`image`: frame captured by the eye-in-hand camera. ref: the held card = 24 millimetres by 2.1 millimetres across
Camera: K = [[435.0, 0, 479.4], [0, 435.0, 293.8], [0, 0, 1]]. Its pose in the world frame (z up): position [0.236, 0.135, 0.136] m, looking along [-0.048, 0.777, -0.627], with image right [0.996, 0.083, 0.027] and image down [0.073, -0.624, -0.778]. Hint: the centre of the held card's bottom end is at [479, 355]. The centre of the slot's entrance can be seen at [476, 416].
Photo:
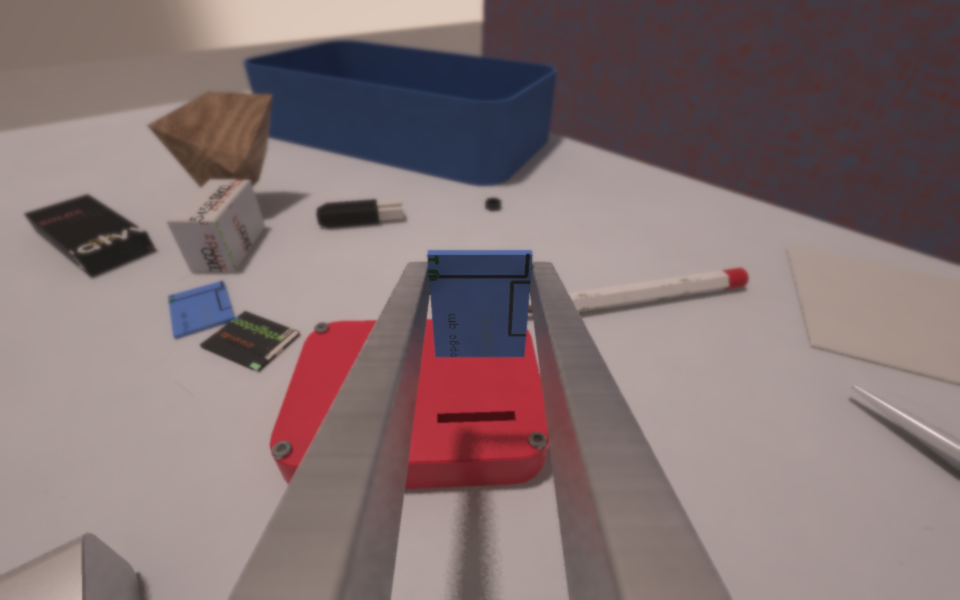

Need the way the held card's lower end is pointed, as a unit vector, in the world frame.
[0.03, -0.07, -1.00]
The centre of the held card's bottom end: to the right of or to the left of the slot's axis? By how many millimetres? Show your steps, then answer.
Lower end at [479, 355], slot at [476, 416]
Gap along the axis ≈ 33.5 mm
Pushed straight in, it lands at [477, 428]
Its miss has a component of 1.0 px right
Scale that way ≈ 3.1 px/mm
Offset = 1.0 / 3.1 = 0.3 mm
Final answer: Right, 0.3 mm
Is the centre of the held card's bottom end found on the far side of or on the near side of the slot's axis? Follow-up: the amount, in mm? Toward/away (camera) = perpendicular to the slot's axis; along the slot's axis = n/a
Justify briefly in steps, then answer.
Lower end at [479, 355], slot at [476, 416]
Gap along the axis ≈ 33.5 mm
Pushed straight in, it lands at [477, 428]
Its miss has a component of 11.0 px to the near side
Scale that way ≈ 2.66 px/mm
Offset = 11.0 / 2.66 = 4.1 mm
Final answer: Near side, 4.1 mm
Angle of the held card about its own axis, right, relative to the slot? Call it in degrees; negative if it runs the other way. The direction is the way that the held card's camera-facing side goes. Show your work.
Across its lower end, its midline runs from [435, 355] to [524, 355]
Matched to the slot, that would run from [435, 357] to [523, 353]
So it's rolled about 3° left
Final answer: -3
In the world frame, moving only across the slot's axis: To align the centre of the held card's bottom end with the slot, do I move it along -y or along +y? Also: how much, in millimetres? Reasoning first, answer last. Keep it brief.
Move right ≈ -0.3 mm, along [1.00, 0.06, 0.00]
Move to the far side ≈ 4.2 mm, along [-0.06, 1.00, 0.00]
y: -0.3 × 0.06 + 4.2 × 1.0 = 4.2 mm
Final answer: +y, 4.2 mm
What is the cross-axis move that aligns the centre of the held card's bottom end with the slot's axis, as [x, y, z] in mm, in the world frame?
[-0.6, 4.1, 0.0]
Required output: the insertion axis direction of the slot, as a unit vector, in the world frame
[0.00, 0.00, -1.00]
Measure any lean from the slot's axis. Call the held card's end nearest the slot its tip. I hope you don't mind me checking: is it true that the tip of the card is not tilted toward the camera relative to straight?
No
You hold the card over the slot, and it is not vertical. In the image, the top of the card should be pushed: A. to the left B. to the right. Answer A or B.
B
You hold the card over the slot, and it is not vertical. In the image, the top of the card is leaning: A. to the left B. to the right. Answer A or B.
A
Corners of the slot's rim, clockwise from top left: [437, 413], [514, 410], [516, 420], [437, 423]
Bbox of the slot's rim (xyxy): [437, 410, 516, 423]
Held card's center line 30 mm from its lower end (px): [479, 259]
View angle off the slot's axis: 35°
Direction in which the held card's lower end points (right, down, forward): [0.00, 0.82, 0.57]
